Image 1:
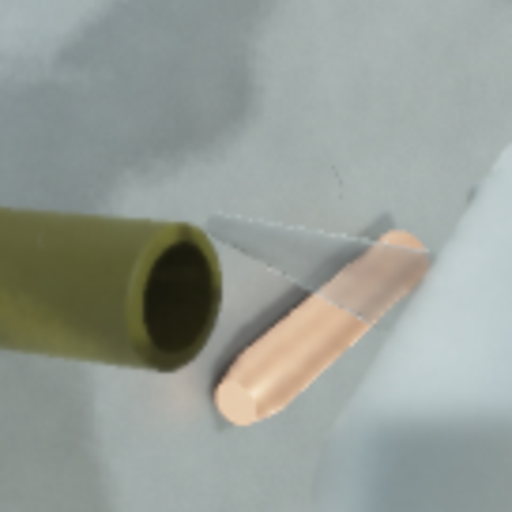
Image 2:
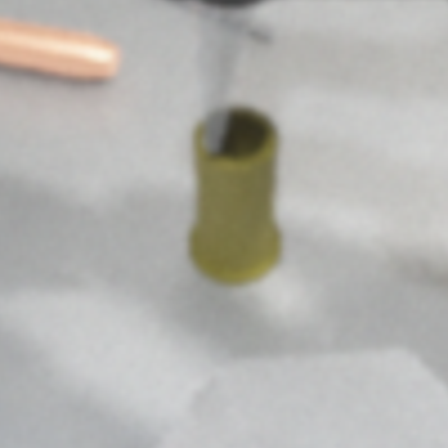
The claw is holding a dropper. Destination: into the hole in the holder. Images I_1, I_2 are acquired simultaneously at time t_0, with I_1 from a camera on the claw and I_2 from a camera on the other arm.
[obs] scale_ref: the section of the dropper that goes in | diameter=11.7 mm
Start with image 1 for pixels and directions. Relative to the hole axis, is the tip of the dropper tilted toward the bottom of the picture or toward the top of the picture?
Up

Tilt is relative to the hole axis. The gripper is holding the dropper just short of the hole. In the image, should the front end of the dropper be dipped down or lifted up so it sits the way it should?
down

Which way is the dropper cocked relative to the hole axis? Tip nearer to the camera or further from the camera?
Nearer

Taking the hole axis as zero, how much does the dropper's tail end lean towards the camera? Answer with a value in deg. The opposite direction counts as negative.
-6

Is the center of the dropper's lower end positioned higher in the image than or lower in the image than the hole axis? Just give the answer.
Higher

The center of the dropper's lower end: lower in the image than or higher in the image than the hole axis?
Higher

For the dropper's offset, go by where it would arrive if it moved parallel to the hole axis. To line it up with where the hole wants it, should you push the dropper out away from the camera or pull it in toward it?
Push out
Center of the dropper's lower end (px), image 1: [212, 223]
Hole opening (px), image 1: [179, 297]
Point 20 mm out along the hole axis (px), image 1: [331, 314]
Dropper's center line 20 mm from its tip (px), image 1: [369, 279]
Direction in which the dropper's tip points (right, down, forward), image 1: [-0.89, -0.24, 0.39]
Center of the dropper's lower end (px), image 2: [211, 148]
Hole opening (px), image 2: [235, 135]
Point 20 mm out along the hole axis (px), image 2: [236, 59]
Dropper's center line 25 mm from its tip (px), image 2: [222, 29]
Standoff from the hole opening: 4.6 mm
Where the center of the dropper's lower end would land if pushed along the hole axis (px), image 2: [211, 164]
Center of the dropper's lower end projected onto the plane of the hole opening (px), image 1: [178, 220]

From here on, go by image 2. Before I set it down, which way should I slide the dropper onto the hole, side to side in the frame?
Right
